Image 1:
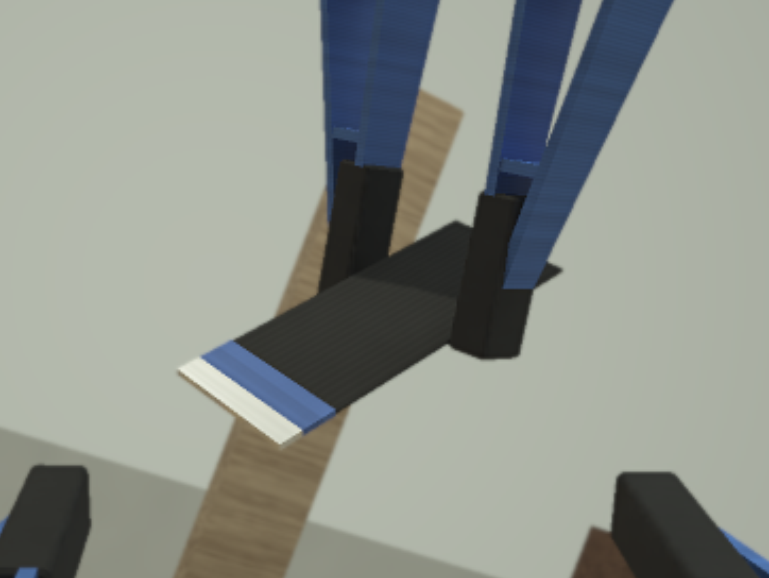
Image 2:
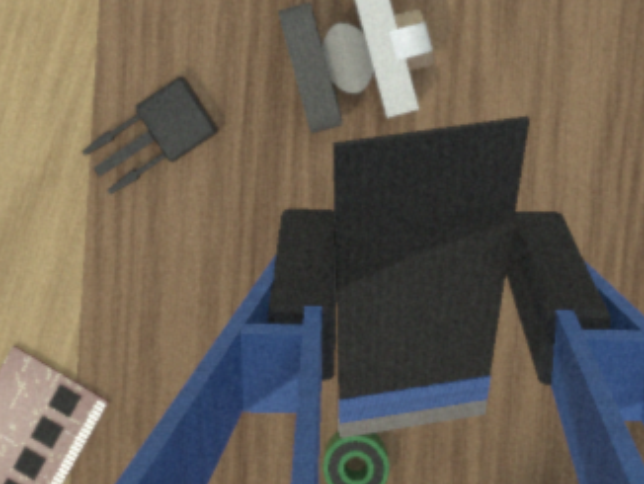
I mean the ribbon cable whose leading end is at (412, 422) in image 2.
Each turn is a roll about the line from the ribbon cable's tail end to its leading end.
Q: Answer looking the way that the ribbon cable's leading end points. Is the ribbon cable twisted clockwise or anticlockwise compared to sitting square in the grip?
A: anticlockwise
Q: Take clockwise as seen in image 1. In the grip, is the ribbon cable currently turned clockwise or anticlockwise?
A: clockwise
